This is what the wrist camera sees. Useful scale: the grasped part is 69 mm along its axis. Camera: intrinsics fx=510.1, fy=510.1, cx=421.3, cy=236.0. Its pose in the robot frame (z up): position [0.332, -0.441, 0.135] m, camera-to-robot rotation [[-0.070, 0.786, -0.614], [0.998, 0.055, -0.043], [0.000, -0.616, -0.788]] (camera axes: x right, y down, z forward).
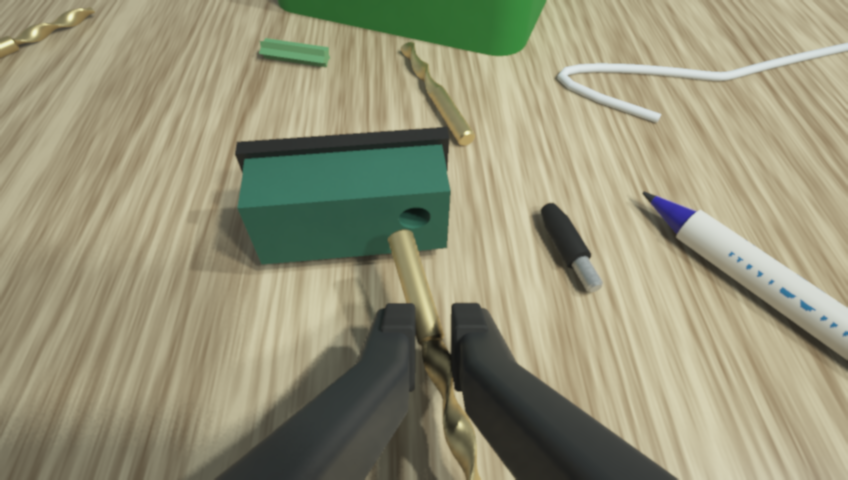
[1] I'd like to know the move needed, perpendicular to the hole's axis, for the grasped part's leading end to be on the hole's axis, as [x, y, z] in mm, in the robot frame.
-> [-0.9, 4.8, -2.4]
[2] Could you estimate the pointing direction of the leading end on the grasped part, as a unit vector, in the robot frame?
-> [-0.92, -0.34, 0.19]
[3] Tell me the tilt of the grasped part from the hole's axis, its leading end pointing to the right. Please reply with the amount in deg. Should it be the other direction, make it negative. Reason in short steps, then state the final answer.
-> Leading end at (399, 234)
50 mm back along its center line: (454, 418)
If it were straight, that would be at (418, 416)
The difference has a component of 36.3 px to the right
At about 4.45 px/mm, that's 36.3 / 4.45 = 8.2 mm
Its rear end leans asin(8.2 / 50) = 9° that way, so its leading end points to the left
=> -9
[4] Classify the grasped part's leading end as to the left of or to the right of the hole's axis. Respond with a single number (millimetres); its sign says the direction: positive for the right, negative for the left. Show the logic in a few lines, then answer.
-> Leading end at (399, 234), hole at (414, 218)
Gap along the axis ≈ 7.6 mm
Pushed straight in, it lands at (397, 214)
Its miss has a component of 16.6 px to the left
Scale that way ≈ 3.49 px/mm
Offset = 16.6 / 3.49 = 4.8 mm
=> -4.8
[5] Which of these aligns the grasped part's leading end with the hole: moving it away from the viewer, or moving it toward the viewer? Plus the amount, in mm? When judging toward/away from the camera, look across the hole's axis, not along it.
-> Away, 2.7 mm
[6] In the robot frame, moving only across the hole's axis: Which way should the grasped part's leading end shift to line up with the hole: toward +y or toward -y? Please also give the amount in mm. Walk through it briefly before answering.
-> Move to the right ≈ 4.8 mm, along [-0.18, 0.98, 0.05]
Move away from the viewer ≈ 2.7 mm, along [-0.01, 0.05, -1.00]
y: 4.8 × 0.98 + 2.7 × 0.05 = 4.8 mm
=> +y, 4.8 mm
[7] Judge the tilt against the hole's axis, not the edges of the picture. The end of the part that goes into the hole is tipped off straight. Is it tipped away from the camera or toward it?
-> toward
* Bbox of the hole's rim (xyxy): [398, 207, 430, 228]
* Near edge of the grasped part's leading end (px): (399, 230)
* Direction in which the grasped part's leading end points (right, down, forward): [-0.28, -0.86, 0.43]
